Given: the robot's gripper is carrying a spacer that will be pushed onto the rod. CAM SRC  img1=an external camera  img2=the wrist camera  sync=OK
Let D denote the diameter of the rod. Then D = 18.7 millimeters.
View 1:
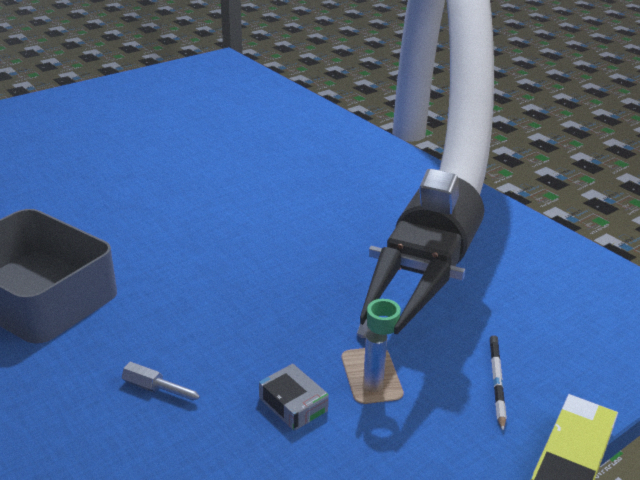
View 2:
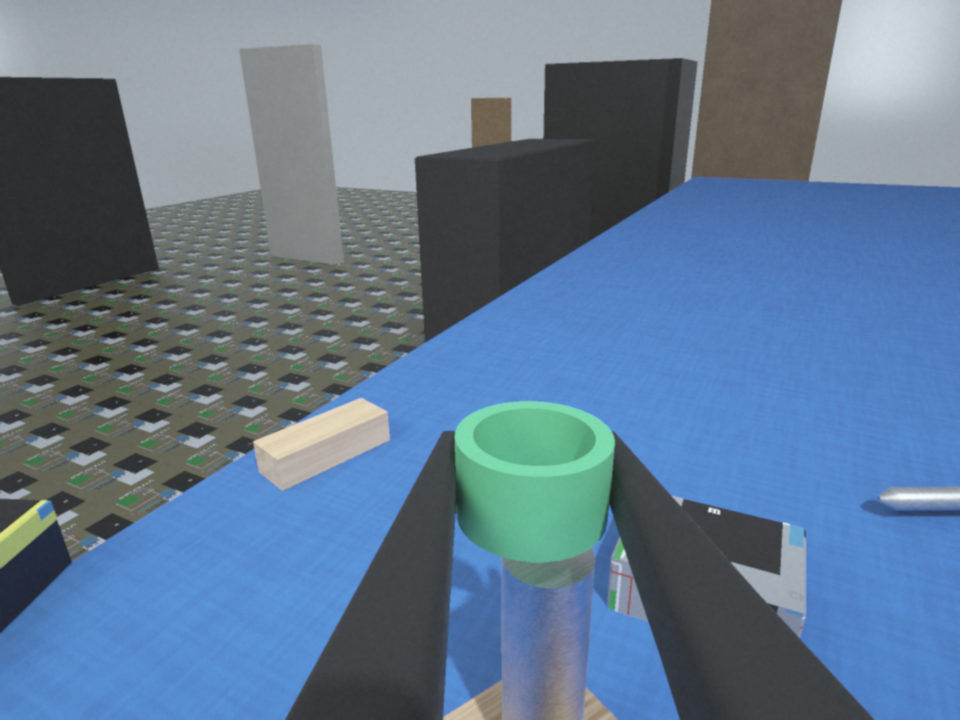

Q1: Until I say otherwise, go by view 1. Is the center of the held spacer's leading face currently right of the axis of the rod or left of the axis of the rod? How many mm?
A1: right, 4.7 mm
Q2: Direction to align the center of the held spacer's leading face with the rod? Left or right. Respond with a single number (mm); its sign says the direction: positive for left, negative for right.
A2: 4.7
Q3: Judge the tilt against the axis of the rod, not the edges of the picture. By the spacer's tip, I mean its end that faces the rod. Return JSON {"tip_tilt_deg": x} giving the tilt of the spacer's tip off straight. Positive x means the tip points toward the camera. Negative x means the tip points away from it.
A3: {"tip_tilt_deg": -2}
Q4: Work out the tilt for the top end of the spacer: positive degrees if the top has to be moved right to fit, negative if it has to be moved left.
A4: +2°
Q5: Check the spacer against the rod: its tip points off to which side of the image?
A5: Right
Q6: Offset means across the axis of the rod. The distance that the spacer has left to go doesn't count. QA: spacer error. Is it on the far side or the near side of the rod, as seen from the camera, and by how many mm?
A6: Far side, 2.1 mm
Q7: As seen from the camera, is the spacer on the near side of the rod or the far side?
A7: far
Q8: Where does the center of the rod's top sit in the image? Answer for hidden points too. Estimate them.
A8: (376, 336)
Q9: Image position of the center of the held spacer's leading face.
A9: (383, 324)
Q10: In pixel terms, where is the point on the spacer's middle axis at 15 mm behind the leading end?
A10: (383, 310)
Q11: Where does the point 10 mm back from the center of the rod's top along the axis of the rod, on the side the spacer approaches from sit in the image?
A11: (377, 327)
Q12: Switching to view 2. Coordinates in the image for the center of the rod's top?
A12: (547, 554)
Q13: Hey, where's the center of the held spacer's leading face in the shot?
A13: (531, 513)
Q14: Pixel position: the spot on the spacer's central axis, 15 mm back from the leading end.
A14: (533, 443)
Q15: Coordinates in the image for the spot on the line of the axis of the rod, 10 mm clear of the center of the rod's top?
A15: (549, 513)
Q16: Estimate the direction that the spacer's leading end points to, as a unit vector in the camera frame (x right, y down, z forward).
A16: [0.00, 0.93, 0.36]
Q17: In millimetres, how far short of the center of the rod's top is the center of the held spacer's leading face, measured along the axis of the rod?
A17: 12.5 mm
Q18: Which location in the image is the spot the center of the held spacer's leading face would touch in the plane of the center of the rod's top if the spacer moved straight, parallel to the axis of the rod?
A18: (530, 566)
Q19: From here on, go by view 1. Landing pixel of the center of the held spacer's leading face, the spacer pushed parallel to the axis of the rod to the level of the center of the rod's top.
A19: (382, 335)
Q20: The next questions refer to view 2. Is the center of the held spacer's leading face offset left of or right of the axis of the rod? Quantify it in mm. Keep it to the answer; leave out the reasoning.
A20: left, 3.4 mm
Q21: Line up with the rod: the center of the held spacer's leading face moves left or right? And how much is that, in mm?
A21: right, 3.4 mm
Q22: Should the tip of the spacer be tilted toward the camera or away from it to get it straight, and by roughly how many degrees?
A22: Away from the camera, 2°
